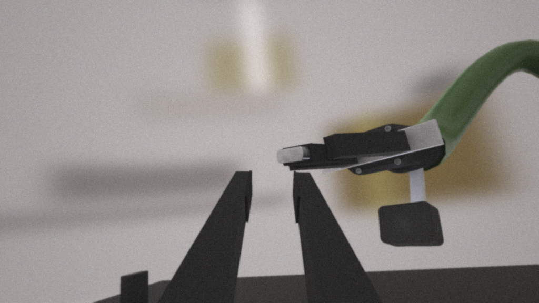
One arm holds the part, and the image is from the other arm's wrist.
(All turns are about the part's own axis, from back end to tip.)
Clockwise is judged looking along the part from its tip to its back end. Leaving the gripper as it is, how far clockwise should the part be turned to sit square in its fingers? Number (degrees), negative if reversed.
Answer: -7.8

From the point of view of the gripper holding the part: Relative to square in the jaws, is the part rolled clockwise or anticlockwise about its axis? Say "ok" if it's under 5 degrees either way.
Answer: anticlockwise

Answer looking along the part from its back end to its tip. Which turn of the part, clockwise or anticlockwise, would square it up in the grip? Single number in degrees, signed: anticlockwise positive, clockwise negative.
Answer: -7.8

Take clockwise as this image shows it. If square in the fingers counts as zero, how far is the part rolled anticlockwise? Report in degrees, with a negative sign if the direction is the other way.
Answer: -7.8
